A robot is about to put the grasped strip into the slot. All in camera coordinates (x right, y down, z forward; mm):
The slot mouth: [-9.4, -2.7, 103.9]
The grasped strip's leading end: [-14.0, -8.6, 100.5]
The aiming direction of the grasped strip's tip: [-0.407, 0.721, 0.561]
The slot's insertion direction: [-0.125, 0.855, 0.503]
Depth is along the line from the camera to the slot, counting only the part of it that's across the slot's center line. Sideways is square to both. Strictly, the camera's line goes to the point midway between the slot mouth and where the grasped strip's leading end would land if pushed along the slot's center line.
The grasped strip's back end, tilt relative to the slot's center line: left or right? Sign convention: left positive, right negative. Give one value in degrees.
-16
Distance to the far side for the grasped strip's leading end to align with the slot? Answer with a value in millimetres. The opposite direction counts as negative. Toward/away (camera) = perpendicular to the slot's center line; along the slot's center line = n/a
0
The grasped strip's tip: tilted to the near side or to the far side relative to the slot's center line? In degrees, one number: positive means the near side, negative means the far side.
-8
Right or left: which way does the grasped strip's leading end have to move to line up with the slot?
Right
